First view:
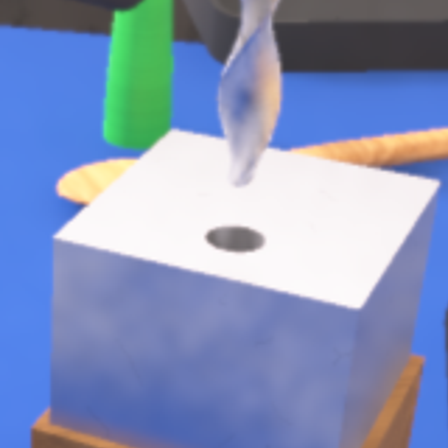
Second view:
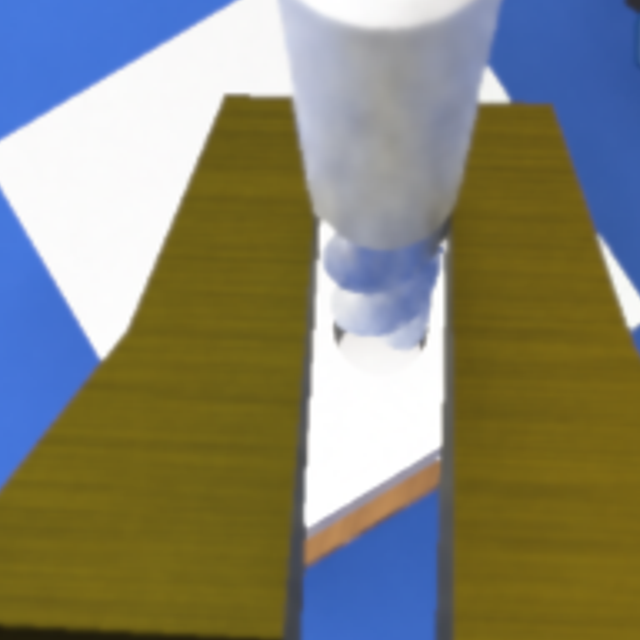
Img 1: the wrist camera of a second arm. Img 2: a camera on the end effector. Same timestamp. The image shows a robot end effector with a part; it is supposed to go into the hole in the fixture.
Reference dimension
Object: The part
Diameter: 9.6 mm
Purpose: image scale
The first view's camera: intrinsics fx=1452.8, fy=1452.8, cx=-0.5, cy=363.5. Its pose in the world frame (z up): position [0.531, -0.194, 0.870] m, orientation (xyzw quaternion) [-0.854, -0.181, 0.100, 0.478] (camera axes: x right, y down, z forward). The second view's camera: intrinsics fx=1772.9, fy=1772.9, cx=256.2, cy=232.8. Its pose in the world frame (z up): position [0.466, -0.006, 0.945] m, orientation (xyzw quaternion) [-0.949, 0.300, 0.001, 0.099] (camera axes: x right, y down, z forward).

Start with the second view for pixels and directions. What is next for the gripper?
It's lined up and straight, so slide it straight in.
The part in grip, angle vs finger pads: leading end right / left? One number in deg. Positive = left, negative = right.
-0.2
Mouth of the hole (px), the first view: [235, 238]
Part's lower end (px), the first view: [241, 175]
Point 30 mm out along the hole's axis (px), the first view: [252, 60]
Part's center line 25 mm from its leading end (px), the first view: [256, 20]
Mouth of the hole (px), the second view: [380, 328]
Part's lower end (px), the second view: [380, 311]
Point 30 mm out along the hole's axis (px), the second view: [382, 280]
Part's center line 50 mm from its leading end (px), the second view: [383, 206]
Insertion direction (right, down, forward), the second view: [0.06, 0.19, 0.98]
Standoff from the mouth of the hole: 11.1 mm
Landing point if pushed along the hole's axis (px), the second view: [379, 327]
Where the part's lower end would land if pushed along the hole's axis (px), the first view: [235, 238]
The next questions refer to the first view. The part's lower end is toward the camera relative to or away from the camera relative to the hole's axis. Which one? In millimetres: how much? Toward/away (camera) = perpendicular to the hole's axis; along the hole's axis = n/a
Away, 0.1 mm
